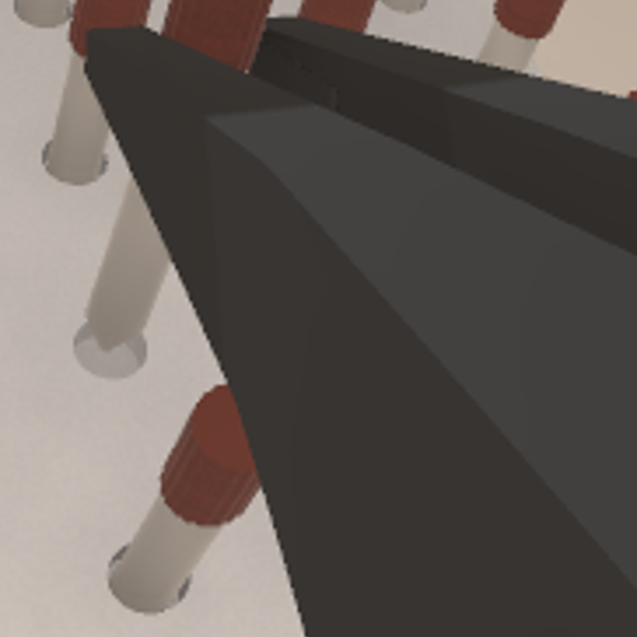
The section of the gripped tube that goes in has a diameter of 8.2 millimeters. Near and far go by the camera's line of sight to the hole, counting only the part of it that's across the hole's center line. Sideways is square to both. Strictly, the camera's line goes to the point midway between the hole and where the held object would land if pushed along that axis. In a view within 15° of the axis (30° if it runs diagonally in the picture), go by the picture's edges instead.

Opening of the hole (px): (110, 347)
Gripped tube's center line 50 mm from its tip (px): (192, 93)
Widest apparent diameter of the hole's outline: 75 px
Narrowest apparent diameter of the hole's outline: 62 px
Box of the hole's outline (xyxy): [73, 316, 147, 379]
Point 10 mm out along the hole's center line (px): (126, 306)
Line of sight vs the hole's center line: 34°
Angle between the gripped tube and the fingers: 61°

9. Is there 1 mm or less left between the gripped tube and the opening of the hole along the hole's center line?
Yes
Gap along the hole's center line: 0.2 mm
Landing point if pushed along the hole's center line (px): (105, 345)

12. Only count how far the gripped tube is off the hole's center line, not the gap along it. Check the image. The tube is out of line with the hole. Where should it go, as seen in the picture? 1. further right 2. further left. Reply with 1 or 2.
1

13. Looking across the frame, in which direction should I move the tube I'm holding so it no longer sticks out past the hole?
To the right.

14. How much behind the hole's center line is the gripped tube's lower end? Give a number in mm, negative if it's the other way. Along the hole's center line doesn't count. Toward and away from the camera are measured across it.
0.0
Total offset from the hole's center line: 0.8 mm
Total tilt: 0°
